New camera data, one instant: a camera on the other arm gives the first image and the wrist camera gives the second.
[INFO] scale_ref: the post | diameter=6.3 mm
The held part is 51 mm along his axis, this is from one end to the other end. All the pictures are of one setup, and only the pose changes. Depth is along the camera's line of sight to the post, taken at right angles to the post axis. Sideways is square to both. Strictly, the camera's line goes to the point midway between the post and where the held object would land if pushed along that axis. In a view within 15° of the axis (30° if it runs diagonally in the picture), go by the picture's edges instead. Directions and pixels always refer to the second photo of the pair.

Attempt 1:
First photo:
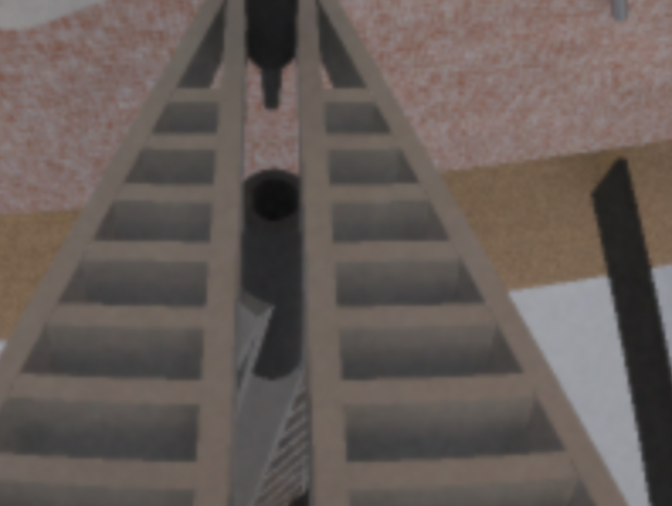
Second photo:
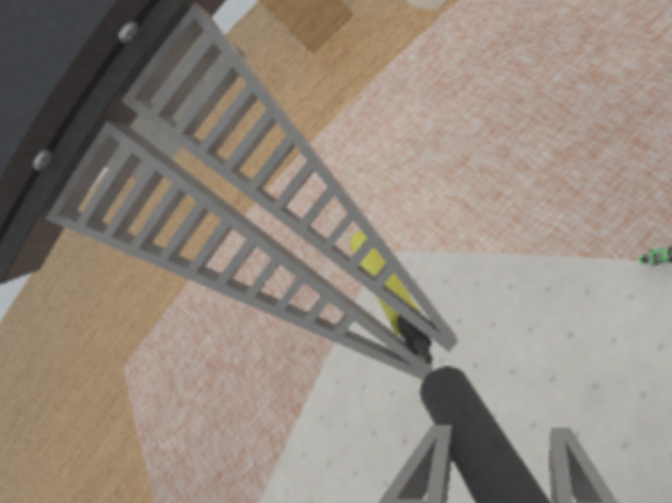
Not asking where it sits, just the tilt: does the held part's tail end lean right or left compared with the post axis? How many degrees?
right, 0.3°

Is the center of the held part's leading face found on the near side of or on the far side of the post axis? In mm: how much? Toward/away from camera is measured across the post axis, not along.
near side, 1.9 mm

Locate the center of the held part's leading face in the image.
[444, 388]

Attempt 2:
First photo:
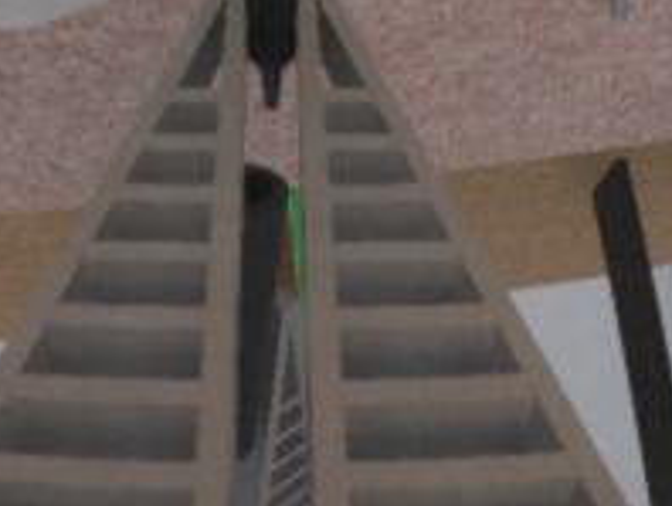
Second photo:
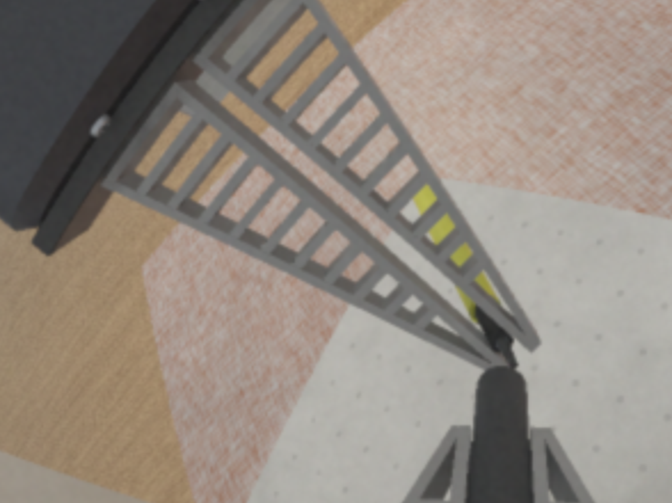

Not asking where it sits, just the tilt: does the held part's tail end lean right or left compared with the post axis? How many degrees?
left, 11.5°

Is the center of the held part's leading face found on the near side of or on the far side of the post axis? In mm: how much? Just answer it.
near side, 4.1 mm

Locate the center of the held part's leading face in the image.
[501, 387]

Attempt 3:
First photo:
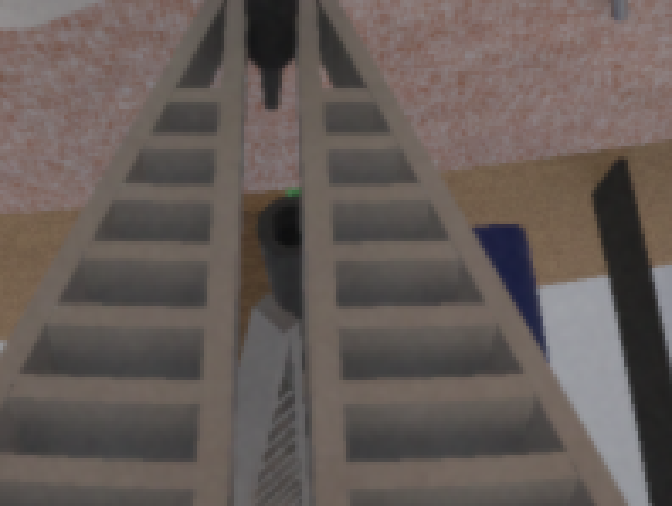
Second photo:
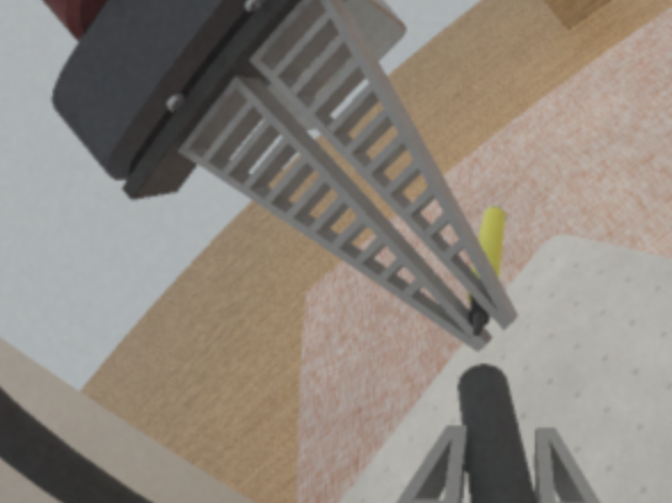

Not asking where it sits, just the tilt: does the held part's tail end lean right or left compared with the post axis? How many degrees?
right, 7.7°

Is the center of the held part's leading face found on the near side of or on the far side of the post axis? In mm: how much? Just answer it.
near side, 1.7 mm

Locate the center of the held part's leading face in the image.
[482, 385]

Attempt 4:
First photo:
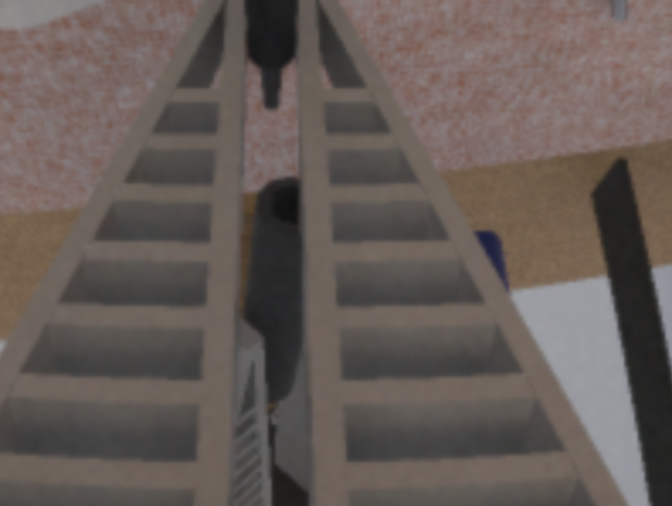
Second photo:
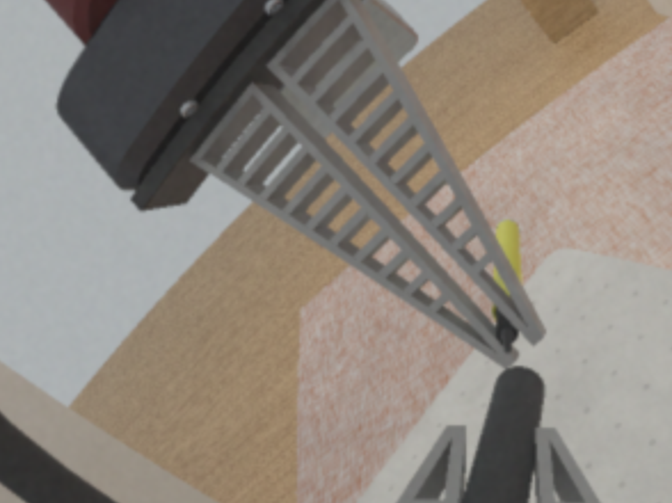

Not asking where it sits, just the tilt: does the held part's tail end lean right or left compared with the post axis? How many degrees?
left, 6.4°

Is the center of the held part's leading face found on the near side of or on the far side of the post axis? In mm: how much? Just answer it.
near side, 1.6 mm

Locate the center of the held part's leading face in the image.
[520, 388]

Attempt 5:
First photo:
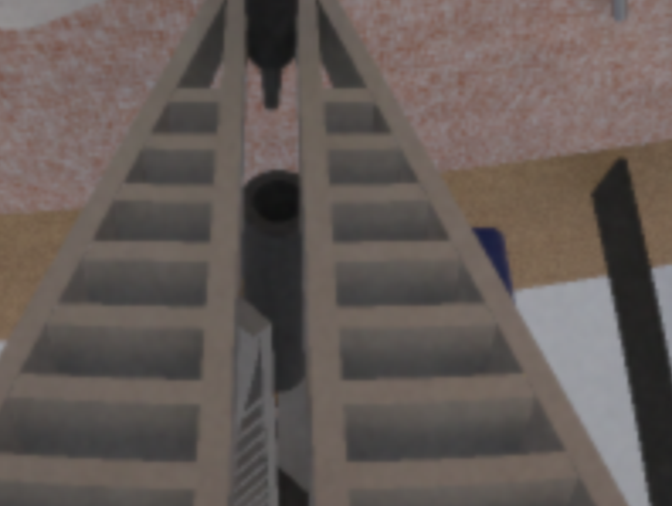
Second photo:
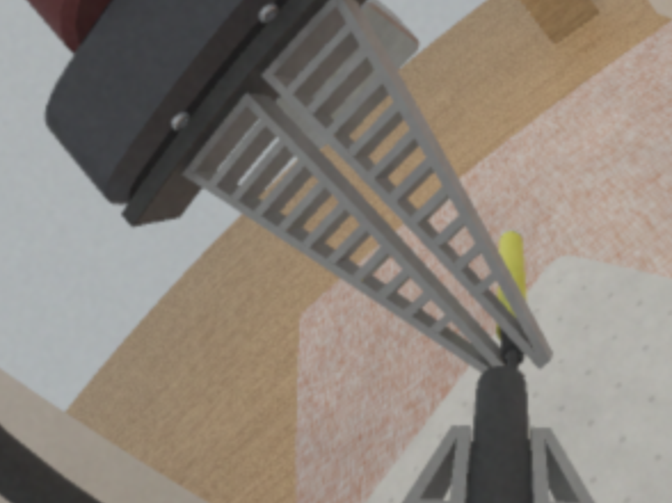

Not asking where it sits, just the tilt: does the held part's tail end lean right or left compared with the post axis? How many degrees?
0.0°

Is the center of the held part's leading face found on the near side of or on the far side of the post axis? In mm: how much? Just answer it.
near side, 4.0 mm

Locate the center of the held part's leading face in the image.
[501, 387]
